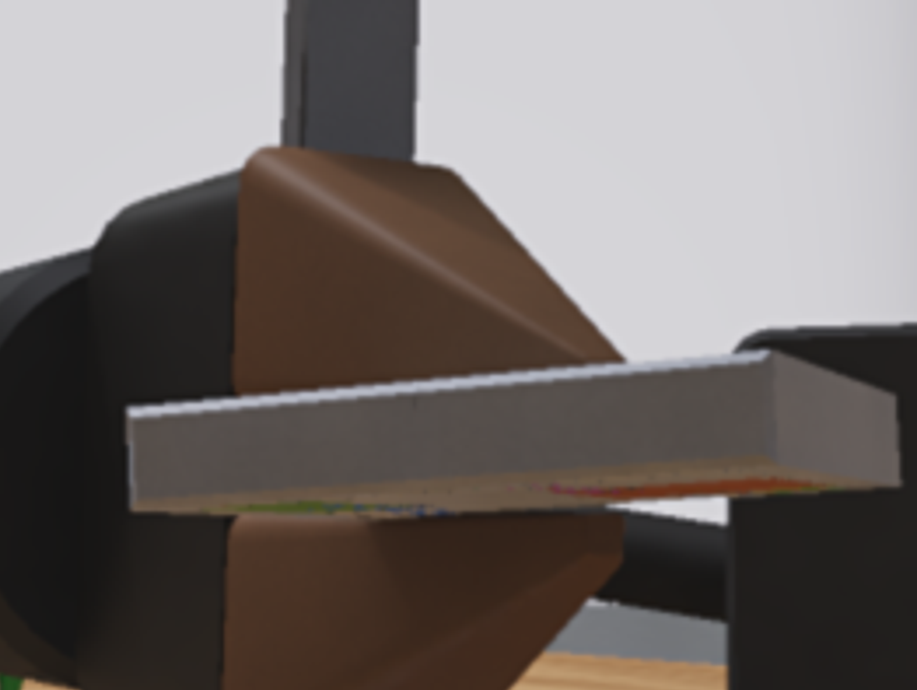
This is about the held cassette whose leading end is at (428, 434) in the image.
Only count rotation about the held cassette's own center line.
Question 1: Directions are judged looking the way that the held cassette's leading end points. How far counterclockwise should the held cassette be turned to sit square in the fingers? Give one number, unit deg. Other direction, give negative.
5

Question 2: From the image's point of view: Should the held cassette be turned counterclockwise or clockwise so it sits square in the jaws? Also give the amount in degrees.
5 degrees clockwise
